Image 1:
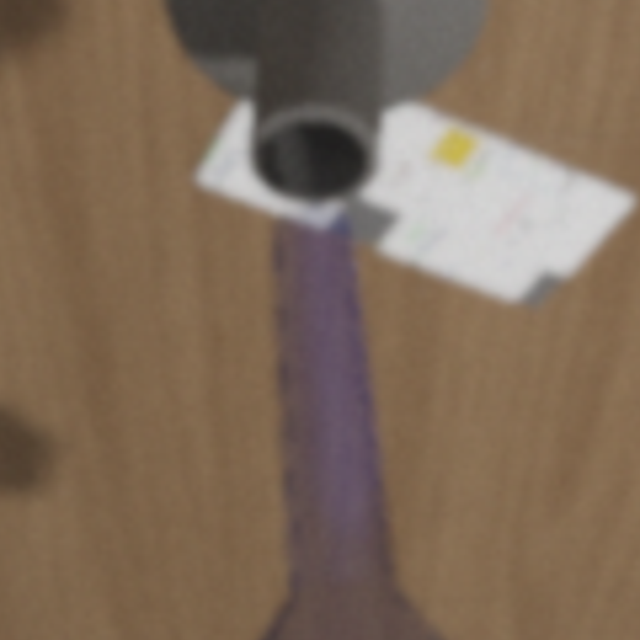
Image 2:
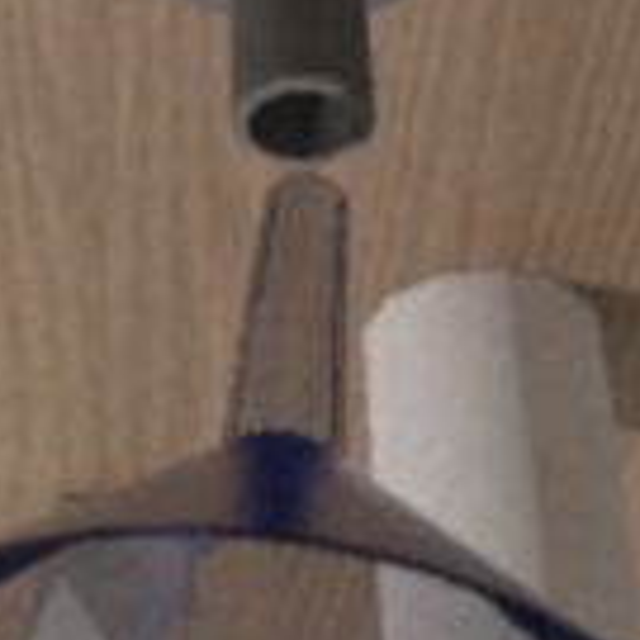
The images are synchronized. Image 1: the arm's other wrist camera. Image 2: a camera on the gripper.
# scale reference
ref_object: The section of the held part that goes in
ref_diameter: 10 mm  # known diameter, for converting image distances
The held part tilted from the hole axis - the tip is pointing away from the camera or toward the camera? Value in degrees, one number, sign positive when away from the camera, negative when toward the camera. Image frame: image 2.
21

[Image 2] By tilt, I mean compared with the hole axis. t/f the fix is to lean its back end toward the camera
false

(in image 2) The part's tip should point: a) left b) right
a
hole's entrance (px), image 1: (314, 160)
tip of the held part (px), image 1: (311, 224)
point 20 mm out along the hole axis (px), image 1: (305, 301)
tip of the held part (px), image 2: (306, 206)
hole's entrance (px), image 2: (303, 125)
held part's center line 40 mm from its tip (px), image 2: (276, 511)
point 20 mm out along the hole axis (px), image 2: (310, 302)
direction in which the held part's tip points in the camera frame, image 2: [0.10, -0.41, 0.91]
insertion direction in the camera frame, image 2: [0.00, -0.71, 0.70]
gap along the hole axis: 9.6 mm
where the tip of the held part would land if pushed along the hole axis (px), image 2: (303, 125)
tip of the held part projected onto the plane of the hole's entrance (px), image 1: (314, 160)
